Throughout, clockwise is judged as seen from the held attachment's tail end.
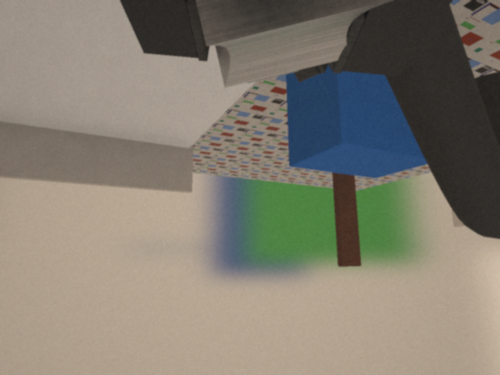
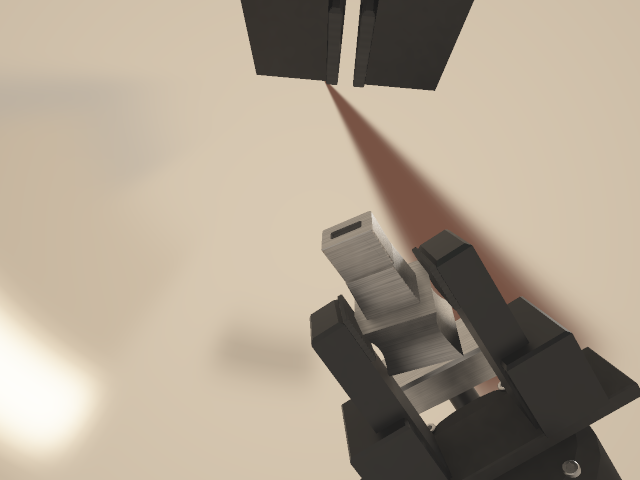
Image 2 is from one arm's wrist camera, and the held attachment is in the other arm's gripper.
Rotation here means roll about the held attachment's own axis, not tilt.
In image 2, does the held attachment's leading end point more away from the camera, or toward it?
toward
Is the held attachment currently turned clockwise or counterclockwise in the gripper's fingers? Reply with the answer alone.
counterclockwise
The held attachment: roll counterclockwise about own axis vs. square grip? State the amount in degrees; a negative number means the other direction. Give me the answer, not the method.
18
